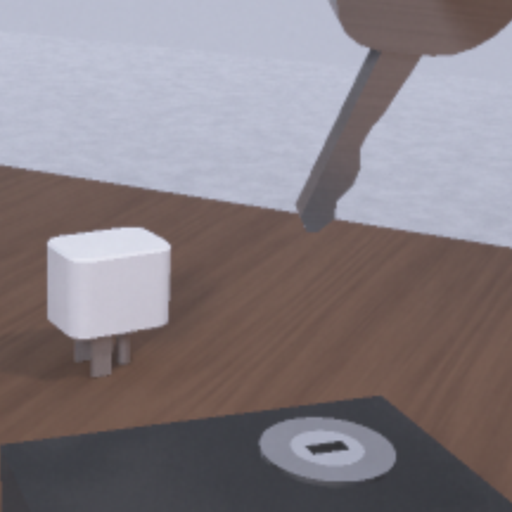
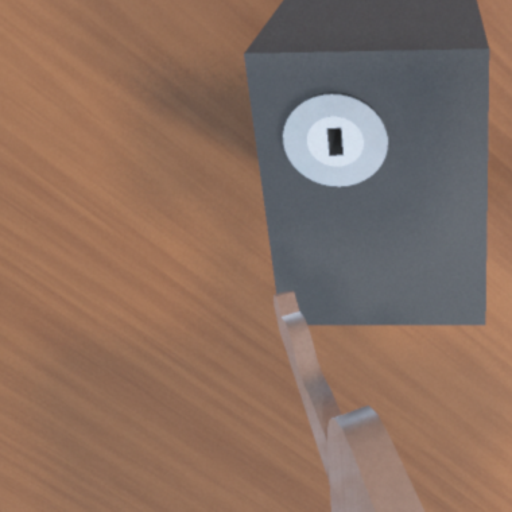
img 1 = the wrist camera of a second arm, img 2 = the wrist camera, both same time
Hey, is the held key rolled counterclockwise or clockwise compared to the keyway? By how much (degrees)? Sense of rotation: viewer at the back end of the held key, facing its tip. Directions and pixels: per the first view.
clockwise, 2°
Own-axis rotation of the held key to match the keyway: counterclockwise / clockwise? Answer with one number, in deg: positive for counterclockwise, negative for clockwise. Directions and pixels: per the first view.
2
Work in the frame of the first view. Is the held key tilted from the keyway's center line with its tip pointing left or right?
left
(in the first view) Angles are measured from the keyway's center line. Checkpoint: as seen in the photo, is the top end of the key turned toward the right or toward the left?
right
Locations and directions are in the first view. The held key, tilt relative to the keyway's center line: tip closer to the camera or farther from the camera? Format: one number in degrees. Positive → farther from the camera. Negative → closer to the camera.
20
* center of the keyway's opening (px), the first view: (327, 447)
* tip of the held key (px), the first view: (309, 226)
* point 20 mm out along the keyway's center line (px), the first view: (340, 340)
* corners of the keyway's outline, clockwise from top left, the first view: (304, 446), (341, 440), (350, 449), (313, 455)
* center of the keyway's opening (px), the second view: (335, 141)
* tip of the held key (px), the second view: (282, 297)
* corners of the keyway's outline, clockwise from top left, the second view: (326, 127), (341, 127), (344, 155), (329, 155)
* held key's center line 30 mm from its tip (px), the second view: (337, 451)
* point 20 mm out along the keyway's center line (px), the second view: (320, 197)
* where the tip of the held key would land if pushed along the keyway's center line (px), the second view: (321, 164)
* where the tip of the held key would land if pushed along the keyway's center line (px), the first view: (287, 442)
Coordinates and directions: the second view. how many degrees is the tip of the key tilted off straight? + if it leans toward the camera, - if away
-15°
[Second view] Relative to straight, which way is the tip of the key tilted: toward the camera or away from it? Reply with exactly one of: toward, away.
away
